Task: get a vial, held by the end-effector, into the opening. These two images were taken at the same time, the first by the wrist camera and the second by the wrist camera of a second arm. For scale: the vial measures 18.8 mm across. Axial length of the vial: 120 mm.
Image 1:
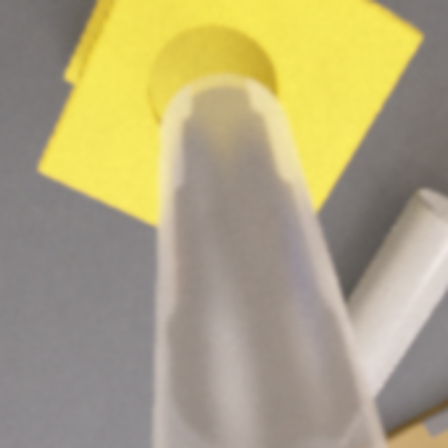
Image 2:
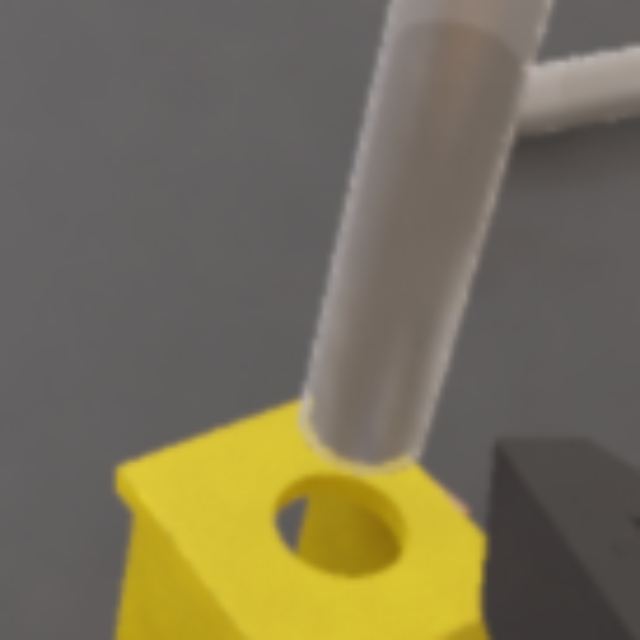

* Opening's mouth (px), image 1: (214, 92)
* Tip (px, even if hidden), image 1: (225, 136)
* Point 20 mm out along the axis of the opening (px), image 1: (220, 133)
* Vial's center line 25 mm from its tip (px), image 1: (234, 203)
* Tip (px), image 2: (359, 433)
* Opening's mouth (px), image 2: (340, 523)
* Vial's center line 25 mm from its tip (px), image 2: (392, 306)
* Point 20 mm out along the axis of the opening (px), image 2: (364, 432)
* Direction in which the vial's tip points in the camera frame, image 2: [-0.10, 0.80, 0.59]
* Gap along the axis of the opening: 20.1 mm
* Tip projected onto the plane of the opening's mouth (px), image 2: (336, 525)
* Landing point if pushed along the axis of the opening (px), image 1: (218, 95)
